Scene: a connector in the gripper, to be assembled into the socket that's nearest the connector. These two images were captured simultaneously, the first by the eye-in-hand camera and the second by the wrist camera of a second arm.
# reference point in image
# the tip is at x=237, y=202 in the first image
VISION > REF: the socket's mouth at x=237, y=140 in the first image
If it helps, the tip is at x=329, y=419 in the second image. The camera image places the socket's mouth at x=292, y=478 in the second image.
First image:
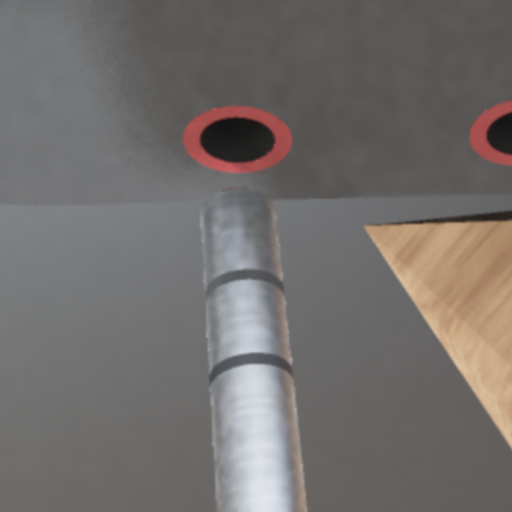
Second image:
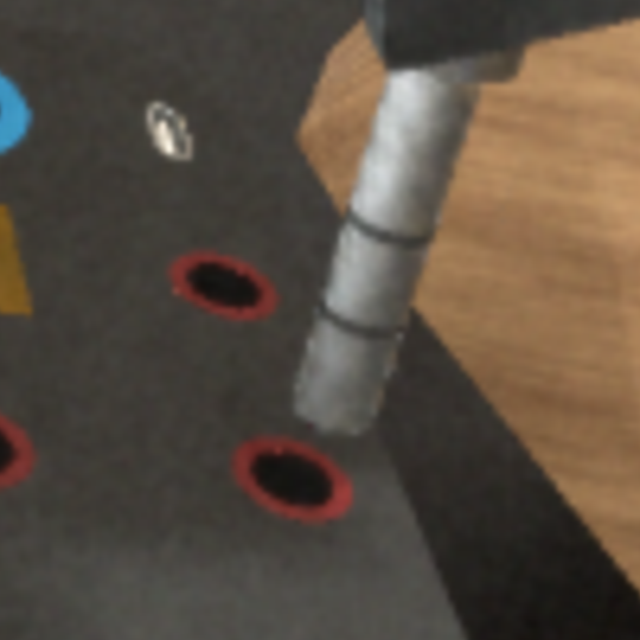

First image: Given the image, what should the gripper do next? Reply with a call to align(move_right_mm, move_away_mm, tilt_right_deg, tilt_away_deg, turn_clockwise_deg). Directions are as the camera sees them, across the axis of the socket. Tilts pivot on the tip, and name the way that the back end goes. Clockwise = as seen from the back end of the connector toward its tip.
align(-0.1, -1.0, -5, 3, 0)
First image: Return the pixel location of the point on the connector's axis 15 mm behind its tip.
x=249, y=357
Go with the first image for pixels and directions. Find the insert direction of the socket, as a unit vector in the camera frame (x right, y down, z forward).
[0.00, -0.74, 0.67]
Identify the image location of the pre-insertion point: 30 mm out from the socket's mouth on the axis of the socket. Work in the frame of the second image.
x=430, y=145
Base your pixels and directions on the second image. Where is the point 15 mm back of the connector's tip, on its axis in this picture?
x=384, y=244
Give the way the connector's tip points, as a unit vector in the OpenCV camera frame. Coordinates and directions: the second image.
[-0.21, 0.85, 0.48]
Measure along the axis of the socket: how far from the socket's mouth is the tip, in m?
0.0059 m
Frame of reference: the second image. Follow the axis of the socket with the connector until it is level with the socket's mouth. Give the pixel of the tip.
x=304, y=479
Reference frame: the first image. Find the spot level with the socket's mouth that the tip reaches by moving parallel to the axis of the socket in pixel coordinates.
x=238, y=147
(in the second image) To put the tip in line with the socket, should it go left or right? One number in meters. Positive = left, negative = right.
0.0009
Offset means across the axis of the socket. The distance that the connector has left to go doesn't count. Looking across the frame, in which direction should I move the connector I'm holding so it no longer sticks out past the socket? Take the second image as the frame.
To the left.
